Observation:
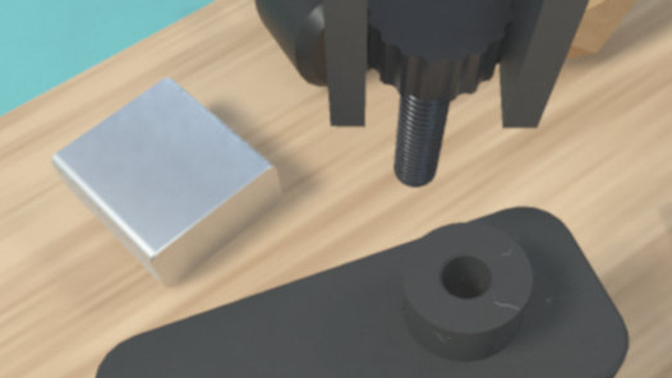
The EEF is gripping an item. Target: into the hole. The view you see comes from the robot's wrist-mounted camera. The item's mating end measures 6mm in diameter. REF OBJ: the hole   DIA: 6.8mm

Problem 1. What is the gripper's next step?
Tilt the item's upper end 5° left and 9° away from the camera, pivoting on its tip. Shift the item 7.7 mm right and 11.9 mm toward the camera. Then push it straight in.
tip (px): [414, 169]
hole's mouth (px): [466, 275]
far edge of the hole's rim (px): [467, 254]
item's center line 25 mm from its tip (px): [433, 42]
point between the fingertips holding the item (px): [431, 65]
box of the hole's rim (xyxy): [441, 254, 492, 297]
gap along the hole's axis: 7.2 mm
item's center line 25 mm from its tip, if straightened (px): [415, 12]
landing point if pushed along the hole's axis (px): [414, 201]
